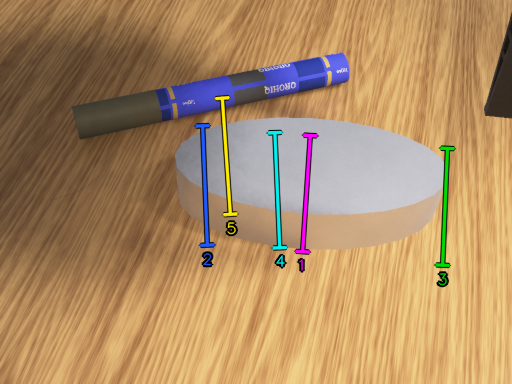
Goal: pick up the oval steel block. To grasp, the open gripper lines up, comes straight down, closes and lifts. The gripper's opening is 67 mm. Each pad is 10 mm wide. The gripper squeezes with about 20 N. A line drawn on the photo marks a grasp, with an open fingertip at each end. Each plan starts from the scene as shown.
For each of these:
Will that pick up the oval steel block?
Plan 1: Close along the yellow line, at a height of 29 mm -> No.
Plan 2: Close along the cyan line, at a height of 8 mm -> Yes.
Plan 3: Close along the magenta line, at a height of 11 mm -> Yes.
